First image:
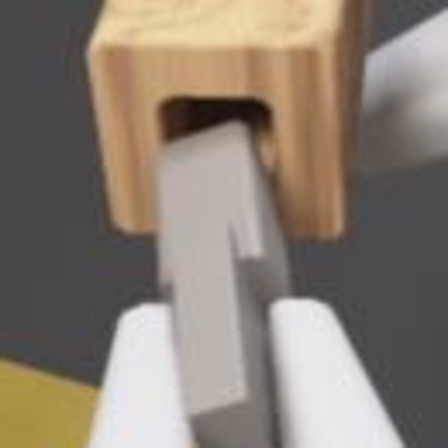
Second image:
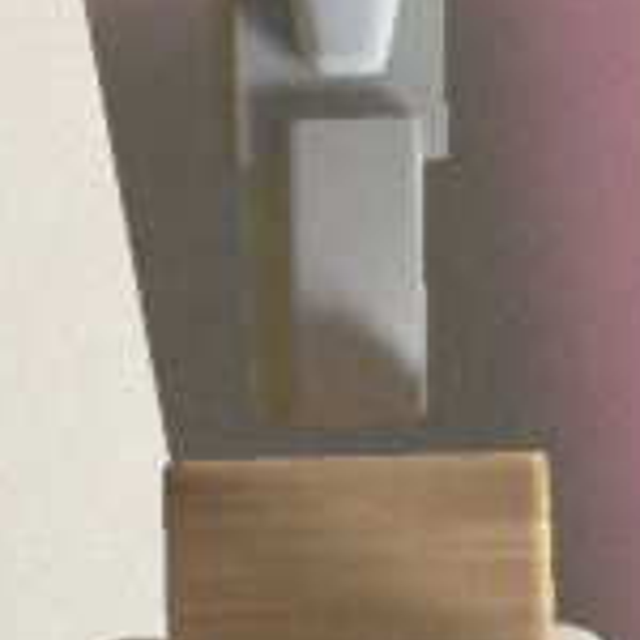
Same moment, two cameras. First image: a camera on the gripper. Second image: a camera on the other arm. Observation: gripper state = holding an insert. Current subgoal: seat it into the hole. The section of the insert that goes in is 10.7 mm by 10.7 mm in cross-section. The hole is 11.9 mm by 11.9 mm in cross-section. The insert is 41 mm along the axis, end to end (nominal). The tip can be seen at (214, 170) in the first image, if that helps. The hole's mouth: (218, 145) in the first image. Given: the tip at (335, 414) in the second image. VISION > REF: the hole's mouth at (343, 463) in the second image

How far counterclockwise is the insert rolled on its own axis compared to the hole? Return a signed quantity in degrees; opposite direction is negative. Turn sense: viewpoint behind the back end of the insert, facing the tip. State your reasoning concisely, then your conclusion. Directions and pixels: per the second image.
Across its tip, its midline runs from (268, 419) to (401, 409)
Matched to the hole, that would run from (265, 416) to (405, 412)
So it's rolled about 15° counterclockwise
Answer: +15
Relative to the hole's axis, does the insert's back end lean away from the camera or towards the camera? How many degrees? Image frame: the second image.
12° towards
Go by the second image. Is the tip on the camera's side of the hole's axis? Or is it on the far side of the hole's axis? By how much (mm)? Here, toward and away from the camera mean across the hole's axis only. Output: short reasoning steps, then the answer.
The second image: tip at (335, 414), hole at (343, 463)
The first image: tip at (214, 170), hole at (218, 145)
Let g be the gap along the axis, d the offset away from the second image's camera, and s the offset to the right in the second image
s ≈ -0.5 mm
In the second image it looks 3.6 mm out along the axis: 1.0 g - 0.03 d = 3.6
In the first image it looks 0.1 mm across the axis (right is positive): -0.98 d - 0.2 s = 0.1
Solving: g = 3.6 mm, d = 0.0 mm
Answer: 0.0 mm
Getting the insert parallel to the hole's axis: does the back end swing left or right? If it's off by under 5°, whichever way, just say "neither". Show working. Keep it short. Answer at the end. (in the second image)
Tip at (335, 414)
20 mm back along its center line: (329, 136)
If it were straight, that would be at (327, 141)
The difference has a component of 2.4 px right
At about 13.87 px/mm, that's 2.4 / 13.87 = 0.2 mm
Its back end leans asin(0.2 / 20) = 1° that way, so its tip points left
Answer: neither
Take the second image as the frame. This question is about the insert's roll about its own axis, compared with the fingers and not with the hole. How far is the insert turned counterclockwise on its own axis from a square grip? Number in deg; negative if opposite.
+21
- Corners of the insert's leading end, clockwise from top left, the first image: (151, 149), (243, 118), (275, 190), (185, 219)
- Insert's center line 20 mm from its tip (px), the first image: (227, 299)
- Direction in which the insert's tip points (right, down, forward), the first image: [-0.04, -0.60, 0.80]
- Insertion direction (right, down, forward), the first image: [0.17, -0.60, 0.78]
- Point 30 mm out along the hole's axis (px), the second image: (331, 55)
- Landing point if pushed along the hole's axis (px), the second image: (337, 463)
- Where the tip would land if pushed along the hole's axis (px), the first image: (219, 149)
